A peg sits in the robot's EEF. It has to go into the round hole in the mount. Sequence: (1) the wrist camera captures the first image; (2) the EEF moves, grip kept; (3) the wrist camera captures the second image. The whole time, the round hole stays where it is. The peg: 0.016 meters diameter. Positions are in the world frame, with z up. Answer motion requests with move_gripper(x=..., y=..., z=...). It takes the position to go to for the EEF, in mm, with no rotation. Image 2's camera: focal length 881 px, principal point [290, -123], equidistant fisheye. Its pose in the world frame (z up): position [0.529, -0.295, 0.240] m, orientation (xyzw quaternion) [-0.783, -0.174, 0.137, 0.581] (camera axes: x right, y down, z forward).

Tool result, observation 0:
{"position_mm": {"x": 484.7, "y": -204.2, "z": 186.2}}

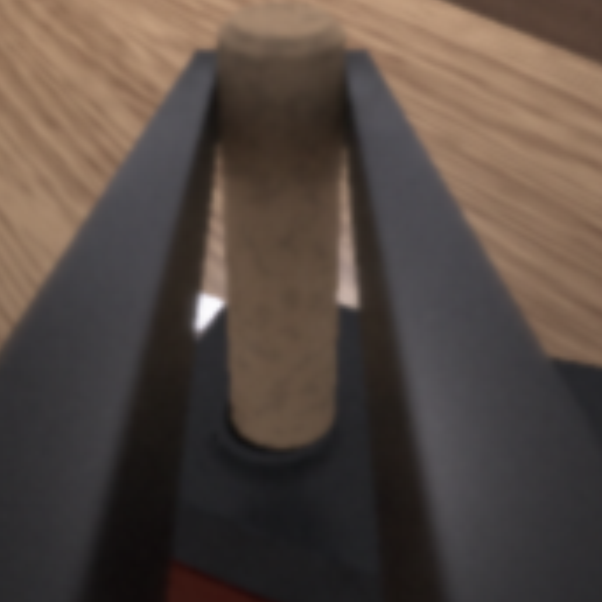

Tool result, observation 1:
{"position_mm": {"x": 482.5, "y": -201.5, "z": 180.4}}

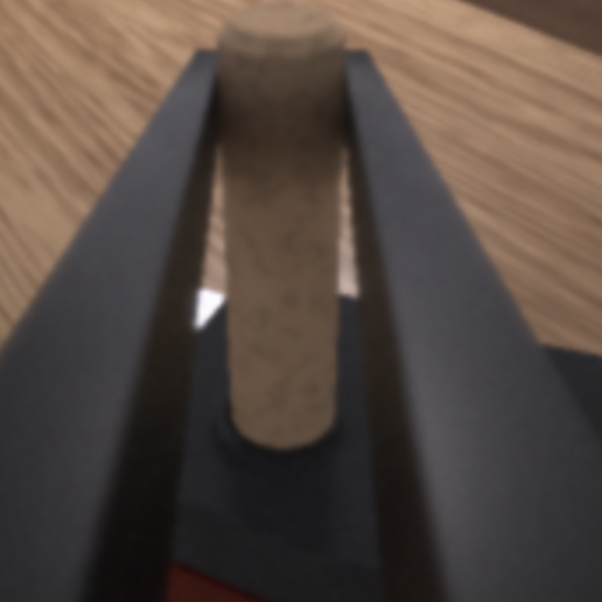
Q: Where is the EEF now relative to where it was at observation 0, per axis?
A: {"x": -2.2, "y": 2.7, "z": -5.8}
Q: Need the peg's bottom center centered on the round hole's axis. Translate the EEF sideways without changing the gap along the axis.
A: move_gripper(x=480.2, y=-198.7, z=180.4)
